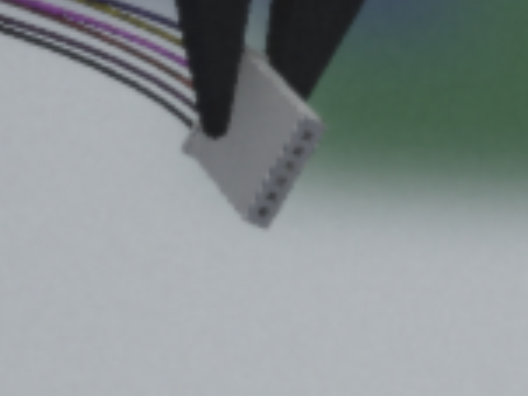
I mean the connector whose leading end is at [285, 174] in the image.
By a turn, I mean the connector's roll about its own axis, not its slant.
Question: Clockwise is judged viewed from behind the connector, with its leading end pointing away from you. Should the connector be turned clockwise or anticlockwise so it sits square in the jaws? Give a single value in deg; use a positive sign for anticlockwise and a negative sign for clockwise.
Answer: -7
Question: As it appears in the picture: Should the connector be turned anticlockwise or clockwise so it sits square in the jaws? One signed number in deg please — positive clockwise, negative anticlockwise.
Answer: -7
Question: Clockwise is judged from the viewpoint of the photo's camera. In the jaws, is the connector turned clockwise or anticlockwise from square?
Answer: clockwise
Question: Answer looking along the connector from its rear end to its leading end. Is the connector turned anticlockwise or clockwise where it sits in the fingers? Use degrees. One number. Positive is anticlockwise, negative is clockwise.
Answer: 7
